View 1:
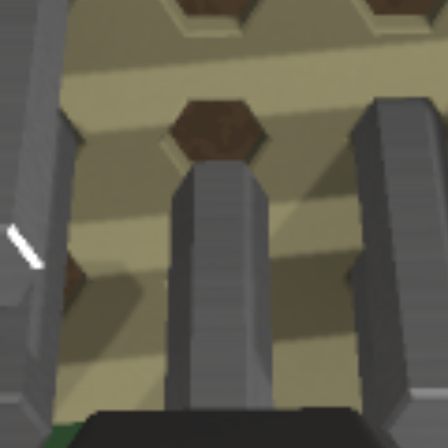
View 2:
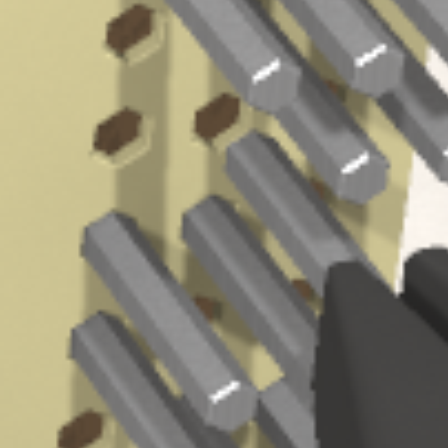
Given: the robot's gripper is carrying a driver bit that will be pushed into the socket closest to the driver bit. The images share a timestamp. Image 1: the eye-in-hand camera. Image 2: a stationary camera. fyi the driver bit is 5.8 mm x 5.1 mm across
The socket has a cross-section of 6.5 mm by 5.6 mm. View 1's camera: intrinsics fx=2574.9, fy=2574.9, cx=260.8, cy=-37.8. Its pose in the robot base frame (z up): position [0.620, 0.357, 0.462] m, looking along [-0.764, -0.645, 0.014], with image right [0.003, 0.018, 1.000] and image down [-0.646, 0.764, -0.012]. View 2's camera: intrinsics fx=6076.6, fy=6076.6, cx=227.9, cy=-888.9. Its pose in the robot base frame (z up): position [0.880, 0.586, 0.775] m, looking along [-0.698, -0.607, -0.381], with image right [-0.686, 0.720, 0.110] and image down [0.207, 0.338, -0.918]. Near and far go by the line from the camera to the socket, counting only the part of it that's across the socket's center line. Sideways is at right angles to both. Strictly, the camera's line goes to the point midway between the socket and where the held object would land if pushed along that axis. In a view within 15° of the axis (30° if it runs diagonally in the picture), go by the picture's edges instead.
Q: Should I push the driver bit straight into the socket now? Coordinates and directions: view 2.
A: Yes. It's lined up and straight, so slide it straight in.
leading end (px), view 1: (219, 193)
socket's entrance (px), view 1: (215, 141)
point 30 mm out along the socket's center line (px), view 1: (216, 446)
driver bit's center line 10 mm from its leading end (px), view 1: (219, 290)
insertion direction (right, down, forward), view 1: [-0.02, -0.47, 0.88]
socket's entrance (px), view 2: (221, 122)
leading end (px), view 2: (248, 153)
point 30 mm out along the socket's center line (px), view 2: (355, 293)
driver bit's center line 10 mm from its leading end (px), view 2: (291, 209)
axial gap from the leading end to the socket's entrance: 6 mm
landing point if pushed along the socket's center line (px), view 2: (222, 120)
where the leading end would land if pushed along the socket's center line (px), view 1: (219, 141)
